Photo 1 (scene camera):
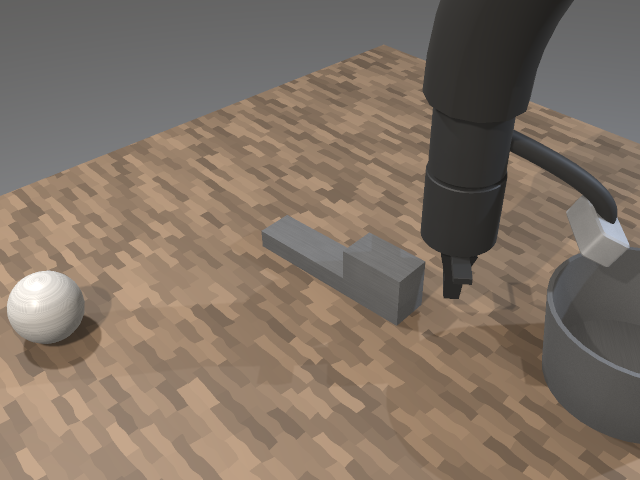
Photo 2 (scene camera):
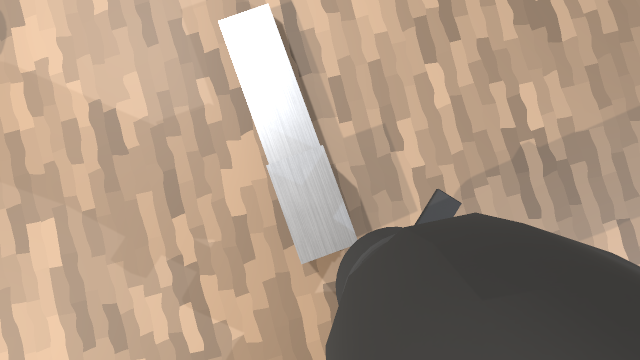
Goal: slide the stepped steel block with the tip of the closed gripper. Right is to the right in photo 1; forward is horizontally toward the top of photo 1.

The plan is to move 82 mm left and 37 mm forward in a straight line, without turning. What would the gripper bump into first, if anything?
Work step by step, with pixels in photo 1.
Path of the gripper's tip: [450, 295] to [347, 267]
Height above the table: 19 mm to 19 mm
After 15 mm, a finger hits the stepped steel block at [425, 261].
Answer: The stepped steel block
